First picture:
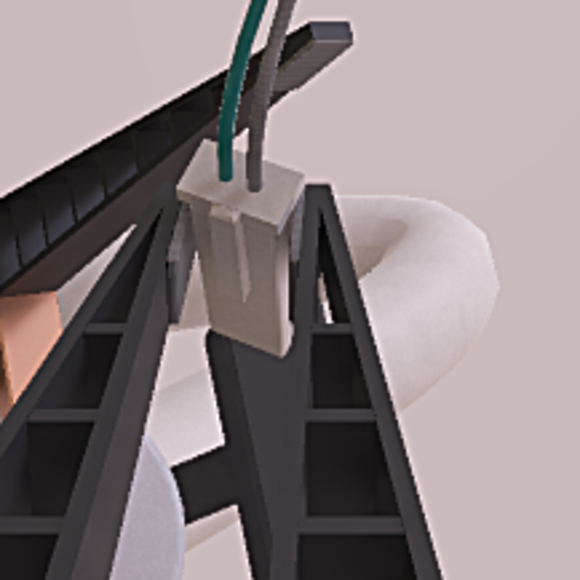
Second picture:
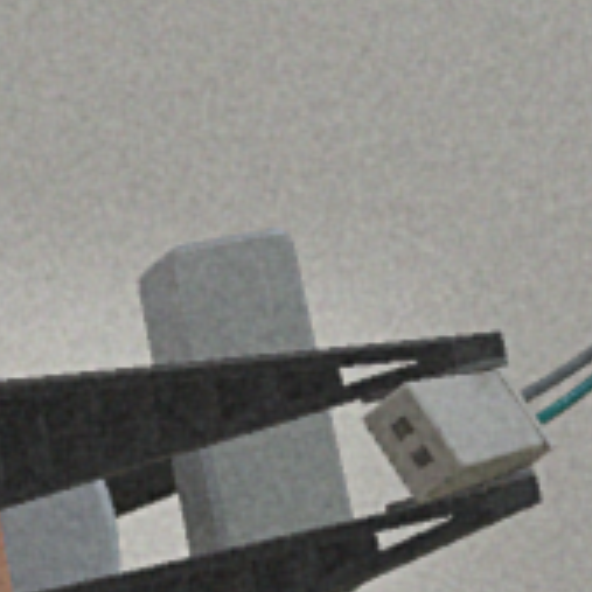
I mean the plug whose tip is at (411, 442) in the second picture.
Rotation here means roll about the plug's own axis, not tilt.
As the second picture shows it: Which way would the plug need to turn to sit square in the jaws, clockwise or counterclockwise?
Clockwise
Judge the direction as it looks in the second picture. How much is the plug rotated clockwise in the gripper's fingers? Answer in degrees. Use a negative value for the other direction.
-22
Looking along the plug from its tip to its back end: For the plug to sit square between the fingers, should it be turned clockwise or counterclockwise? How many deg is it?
Clockwise, 22°
